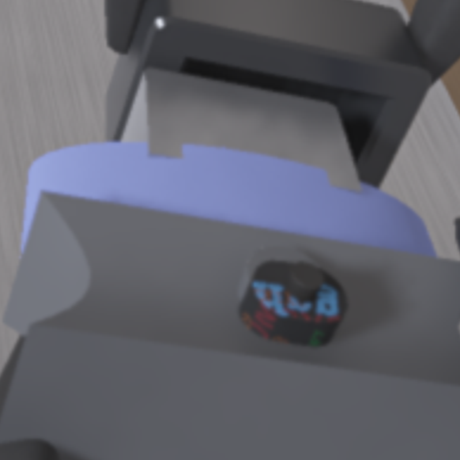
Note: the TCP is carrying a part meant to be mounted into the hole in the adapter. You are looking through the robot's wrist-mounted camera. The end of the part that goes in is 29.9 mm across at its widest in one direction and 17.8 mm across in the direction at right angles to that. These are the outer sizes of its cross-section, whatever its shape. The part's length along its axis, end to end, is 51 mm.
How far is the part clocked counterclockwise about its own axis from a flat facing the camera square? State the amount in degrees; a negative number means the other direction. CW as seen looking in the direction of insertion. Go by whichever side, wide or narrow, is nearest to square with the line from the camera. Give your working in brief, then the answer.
Across its leading end, its midline runs from [133, 111] to [310, 144]
Square to the camera, that would run from [131, 142] to [315, 114]
So it's rolled about 24° clockwise
=> -24
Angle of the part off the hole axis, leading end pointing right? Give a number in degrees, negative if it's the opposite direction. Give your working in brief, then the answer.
Leading end at [223, 128]
50 mm back along its center line: [268, 425]
If it were straight, that would be at [269, 425]
The difference has a component of 0.3 px left
At about 9.1 px/mm, that's 0.3 / 9.1 = 0.0 mm
Its tail end leans asin(0.0 / 50) = 0° that way
=> 0
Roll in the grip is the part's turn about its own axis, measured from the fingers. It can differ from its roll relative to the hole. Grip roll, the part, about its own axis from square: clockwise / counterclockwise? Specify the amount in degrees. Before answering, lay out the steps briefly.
Across its leading end, its midline runs from [133, 111] to [310, 144]
Square in the fingers, that would run from [132, 143] to [314, 112]
So it's rolled about 26° clockwise
=> 26° clockwise
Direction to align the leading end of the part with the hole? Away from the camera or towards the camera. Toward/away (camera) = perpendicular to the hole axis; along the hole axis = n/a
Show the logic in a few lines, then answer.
Leading end at [223, 128], hole at [270, 133]
Gap along the axis ≈ 0.8 mm
Pushed straight in, it lands at [222, 124]
Its miss has a component of 16.5 px towards the camera
Scale that way ≈ 5.01 px/mm
Offset = 16.5 / 5.01 = 3.3 mm
=> Away
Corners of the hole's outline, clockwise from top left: [189, 62], [389, 102], [343, 197], [153, 163]
